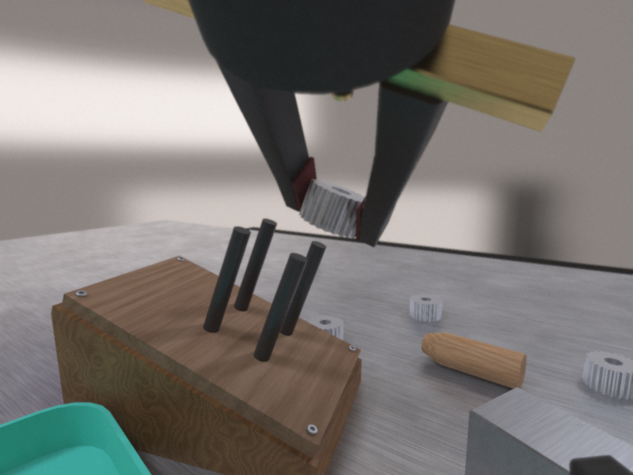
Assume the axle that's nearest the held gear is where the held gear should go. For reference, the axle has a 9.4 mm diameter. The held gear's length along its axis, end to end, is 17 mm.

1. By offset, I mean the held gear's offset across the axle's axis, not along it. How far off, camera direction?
2.5 mm too close to the camera.
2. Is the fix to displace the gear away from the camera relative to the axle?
Yes
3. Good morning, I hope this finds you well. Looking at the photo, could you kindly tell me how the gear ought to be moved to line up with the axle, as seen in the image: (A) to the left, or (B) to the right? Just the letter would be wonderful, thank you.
A
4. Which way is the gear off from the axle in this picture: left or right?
right
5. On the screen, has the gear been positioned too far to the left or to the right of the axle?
It has been positioned too far to the right.
